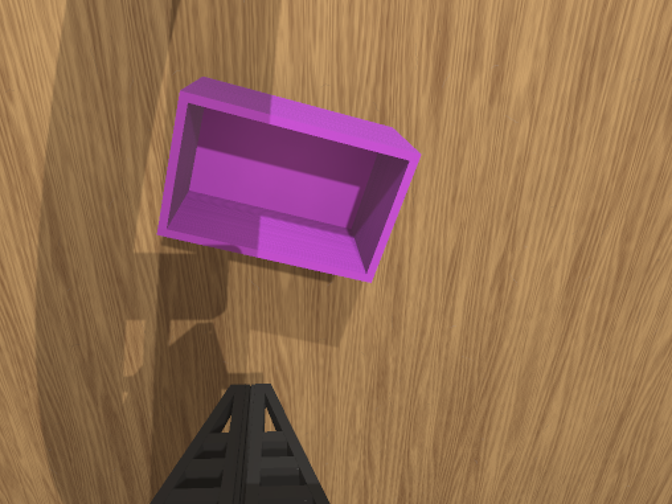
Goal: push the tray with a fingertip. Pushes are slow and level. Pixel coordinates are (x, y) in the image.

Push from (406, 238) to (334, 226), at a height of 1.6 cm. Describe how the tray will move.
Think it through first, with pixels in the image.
In the image, it goes mostly left.
The center of mass is at (284, 173).
The push's line passes below the center of mass.
Pushing left, below the center of mass, turns it clockwise.
Answer: It slides, and turns clockwise by about 15° (seen from above).
